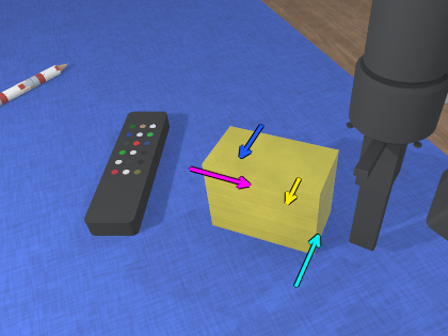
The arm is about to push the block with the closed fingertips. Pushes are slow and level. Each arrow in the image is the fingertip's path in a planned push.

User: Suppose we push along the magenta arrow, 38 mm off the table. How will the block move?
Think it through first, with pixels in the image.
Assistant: The push goes from (191, 168) to (248, 184).
In the image, it goes mostly right.
The center of mass is at (271, 189).
The push's line passes through the center of mass.
Pushing right, through the center of mass, slides it with almost no turn.
Answer: It slides along with almost no turn.
